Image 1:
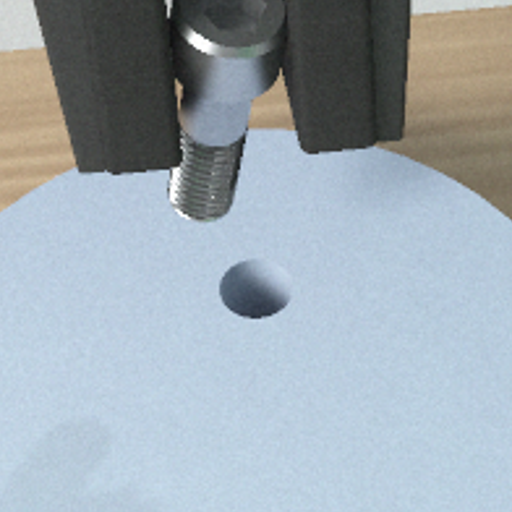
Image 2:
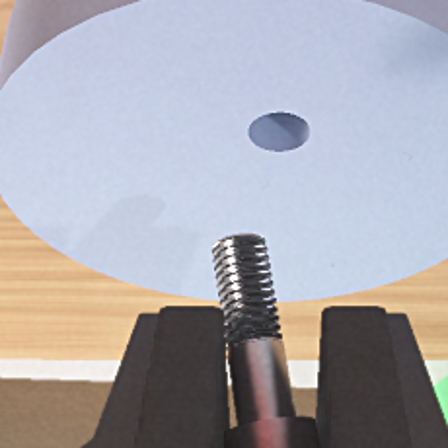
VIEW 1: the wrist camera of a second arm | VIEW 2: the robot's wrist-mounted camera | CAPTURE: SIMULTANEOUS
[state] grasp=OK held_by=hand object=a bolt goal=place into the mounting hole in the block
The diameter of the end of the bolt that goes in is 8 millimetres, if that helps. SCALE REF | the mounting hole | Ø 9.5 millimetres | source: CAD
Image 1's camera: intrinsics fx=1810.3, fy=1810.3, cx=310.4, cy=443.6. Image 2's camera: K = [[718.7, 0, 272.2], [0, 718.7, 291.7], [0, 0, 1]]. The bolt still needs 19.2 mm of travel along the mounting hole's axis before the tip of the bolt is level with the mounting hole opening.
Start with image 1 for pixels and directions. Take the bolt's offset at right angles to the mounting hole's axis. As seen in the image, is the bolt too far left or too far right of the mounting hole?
Too far left

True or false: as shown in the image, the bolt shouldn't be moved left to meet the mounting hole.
True

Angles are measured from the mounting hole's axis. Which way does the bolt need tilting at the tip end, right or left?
Right

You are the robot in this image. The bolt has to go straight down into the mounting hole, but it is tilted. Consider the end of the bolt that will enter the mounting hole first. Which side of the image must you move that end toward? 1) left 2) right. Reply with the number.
2

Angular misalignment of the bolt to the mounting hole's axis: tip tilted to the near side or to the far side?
far side

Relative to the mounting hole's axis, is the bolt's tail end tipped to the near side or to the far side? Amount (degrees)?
near side, 6 degrees

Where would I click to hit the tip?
[200, 196]

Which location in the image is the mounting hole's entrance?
[256, 288]

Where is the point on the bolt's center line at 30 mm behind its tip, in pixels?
[228, 30]

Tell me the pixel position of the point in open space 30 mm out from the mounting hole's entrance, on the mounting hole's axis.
[245, 128]

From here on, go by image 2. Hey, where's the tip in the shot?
[238, 244]

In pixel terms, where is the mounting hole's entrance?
[279, 132]

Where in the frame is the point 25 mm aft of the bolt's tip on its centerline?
[266, 420]

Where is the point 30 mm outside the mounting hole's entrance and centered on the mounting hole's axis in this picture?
[281, 314]

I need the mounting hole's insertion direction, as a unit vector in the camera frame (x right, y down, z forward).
[0.00, -0.90, 0.43]

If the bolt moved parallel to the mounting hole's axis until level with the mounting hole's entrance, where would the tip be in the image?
[240, 133]

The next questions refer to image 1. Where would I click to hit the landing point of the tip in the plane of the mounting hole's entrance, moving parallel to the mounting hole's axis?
[210, 294]

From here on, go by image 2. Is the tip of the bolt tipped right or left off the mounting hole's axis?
left

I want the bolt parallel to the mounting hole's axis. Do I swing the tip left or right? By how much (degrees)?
right, 9 degrees

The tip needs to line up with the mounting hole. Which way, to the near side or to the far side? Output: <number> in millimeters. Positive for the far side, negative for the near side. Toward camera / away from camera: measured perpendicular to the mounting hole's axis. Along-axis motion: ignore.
-0.3
